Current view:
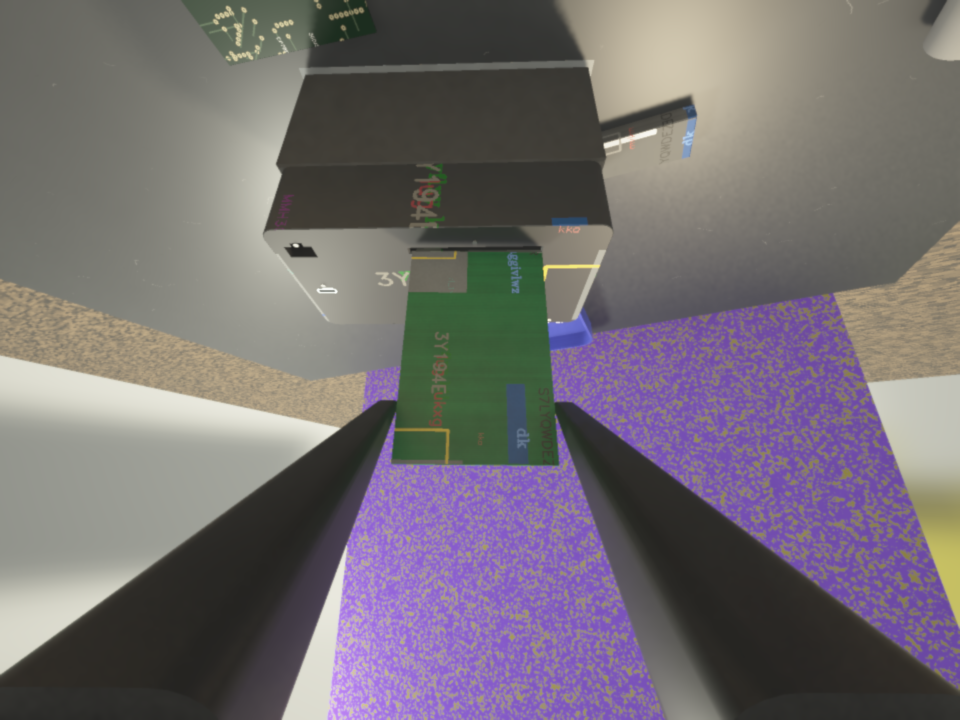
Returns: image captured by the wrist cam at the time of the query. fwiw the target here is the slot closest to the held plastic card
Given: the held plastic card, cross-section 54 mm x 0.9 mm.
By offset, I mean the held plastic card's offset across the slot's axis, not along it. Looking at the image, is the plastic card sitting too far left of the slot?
No
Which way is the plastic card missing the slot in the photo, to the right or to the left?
It's missing it to the right.
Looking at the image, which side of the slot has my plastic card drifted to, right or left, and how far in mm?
Right, 1 mm
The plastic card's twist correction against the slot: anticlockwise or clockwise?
The twist correction is anticlockwise.
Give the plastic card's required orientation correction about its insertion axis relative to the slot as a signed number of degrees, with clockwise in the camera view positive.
-2.0°
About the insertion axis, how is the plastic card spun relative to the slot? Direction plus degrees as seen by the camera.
CW 2.0°
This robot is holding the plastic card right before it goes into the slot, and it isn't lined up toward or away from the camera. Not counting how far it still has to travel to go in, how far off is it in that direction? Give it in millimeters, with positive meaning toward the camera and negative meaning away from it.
+1 mm
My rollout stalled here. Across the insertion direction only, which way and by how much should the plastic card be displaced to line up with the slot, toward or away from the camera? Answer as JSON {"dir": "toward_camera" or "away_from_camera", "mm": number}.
{"dir": "away_from_camera", "mm": 1}
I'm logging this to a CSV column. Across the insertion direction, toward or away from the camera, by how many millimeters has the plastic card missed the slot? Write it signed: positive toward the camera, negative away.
1
